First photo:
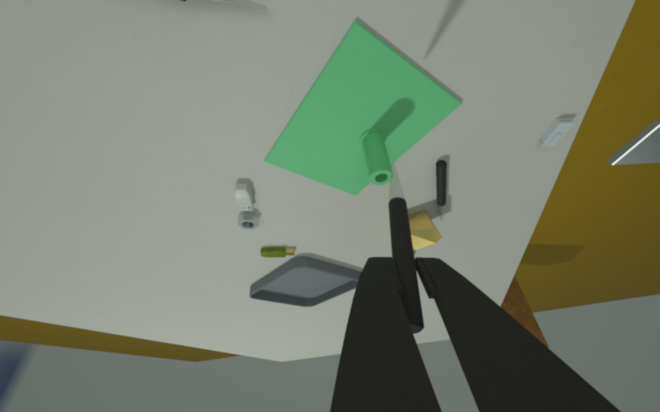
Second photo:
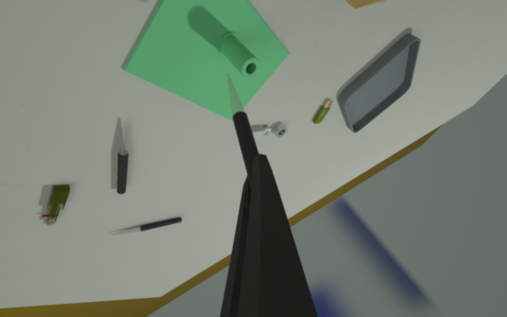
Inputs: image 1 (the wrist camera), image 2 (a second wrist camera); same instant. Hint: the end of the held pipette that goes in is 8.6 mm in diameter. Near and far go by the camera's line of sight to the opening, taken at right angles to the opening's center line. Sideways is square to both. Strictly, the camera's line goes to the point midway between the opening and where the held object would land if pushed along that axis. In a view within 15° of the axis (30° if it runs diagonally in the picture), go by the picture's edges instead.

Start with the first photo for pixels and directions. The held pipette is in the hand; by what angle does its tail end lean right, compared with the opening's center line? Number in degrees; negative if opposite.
-6
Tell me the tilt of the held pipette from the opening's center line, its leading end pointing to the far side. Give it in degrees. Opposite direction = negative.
+15
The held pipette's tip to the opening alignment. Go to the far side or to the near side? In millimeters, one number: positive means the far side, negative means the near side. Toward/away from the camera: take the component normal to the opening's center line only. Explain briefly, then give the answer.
The first photo: leading end at [392, 162], opening at [381, 178]
The second photo: leading end at [227, 74], opening at [251, 68]
Let g be the gap along the axis, d the offset away from the first photo's camera, and s the offset to the right in the first photo
s ≈ 9.6 mm
In the first photo it looks -7.5 mm out along the axis: 0.77 g + 0.63 d - 0.02 s = -7.5
In the second photo it looks -13.8 mm across the axis (right is positive): 0.84 d + 0.54 s = -13.8
Solving: g = 9.0 mm, d = -22.6 mm
=> +22.6
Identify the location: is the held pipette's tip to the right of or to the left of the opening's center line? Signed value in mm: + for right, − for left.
+9.6
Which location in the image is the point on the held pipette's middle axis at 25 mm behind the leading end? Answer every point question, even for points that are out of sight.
[395, 187]
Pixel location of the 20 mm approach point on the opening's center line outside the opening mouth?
[386, 200]
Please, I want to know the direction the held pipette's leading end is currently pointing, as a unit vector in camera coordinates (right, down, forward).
[0.11, -0.67, 0.74]
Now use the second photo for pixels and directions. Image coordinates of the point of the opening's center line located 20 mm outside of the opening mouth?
[264, 82]
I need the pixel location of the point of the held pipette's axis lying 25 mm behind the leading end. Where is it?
[235, 100]
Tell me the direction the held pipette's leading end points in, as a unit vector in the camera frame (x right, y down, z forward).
[-0.25, -0.85, 0.46]
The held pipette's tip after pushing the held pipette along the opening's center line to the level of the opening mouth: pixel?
[222, 67]
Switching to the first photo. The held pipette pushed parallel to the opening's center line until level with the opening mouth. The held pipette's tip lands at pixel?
[390, 152]
